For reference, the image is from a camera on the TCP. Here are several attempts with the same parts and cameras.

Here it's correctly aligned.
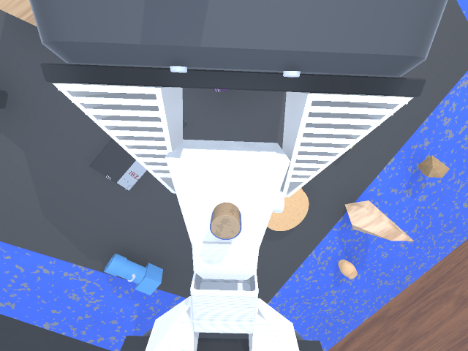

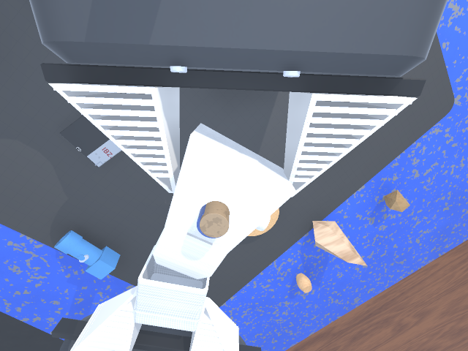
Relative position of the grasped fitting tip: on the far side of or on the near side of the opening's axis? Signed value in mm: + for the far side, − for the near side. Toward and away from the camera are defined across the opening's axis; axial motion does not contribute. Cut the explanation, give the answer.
0
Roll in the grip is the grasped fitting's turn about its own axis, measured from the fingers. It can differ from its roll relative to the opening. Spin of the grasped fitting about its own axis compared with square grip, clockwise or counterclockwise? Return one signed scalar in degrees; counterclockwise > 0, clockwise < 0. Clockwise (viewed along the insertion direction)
+0.2
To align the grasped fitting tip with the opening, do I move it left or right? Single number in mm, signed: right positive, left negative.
0
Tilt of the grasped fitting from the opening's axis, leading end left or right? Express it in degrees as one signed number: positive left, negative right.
+15.3
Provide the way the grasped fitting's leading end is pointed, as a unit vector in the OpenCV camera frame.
[-0.49, 0.80, 0.35]
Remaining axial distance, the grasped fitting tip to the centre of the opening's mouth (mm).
5 mm
